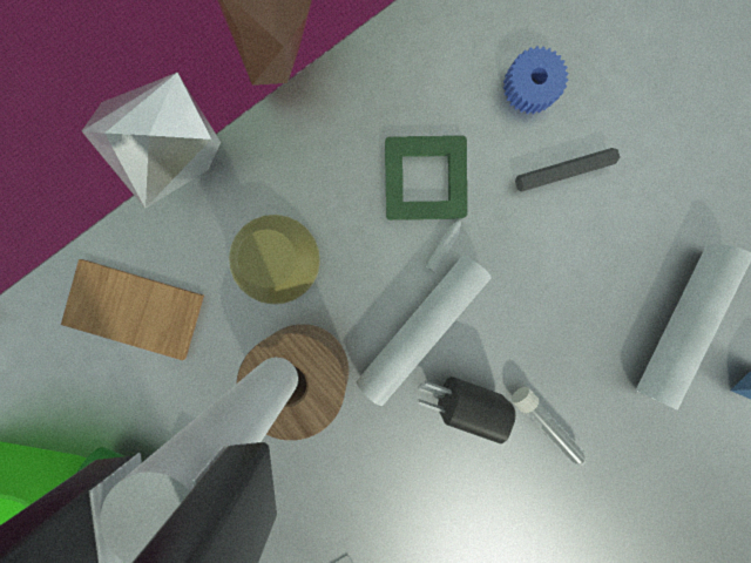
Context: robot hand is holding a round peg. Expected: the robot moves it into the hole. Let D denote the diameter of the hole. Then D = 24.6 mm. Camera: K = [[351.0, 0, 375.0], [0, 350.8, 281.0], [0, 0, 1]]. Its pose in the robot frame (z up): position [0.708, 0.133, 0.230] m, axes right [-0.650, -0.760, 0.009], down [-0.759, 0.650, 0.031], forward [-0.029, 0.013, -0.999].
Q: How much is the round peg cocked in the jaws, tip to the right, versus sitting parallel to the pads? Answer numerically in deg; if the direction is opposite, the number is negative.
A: 0.0
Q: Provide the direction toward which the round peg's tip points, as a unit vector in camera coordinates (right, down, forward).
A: [-0.01, -0.03, 1.00]
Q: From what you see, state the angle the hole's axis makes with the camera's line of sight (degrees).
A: 22.3
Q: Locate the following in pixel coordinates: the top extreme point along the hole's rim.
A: (286, 365)
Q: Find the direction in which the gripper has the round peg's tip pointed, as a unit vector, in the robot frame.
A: [0.00, 0.00, -1.00]
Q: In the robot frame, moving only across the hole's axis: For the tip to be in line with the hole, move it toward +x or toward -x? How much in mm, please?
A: 8.0 mm -x
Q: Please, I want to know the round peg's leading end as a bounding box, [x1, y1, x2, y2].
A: [255, 357, 297, 399]
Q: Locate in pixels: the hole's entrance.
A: (286, 385)
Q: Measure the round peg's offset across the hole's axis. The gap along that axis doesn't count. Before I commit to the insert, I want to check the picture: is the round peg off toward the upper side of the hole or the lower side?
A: It's off toward the upper side in the picture.
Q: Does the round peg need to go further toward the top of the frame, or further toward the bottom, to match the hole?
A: Further toward the bottom
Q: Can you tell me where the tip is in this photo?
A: (276, 378)
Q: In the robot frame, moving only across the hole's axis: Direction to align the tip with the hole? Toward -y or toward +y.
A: +y
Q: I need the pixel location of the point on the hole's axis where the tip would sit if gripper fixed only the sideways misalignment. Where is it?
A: (278, 395)
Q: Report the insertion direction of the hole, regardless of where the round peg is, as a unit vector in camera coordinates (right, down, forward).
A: [-0.01, -0.03, 1.00]
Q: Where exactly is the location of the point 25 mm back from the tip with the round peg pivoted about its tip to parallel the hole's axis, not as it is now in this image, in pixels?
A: (262, 394)
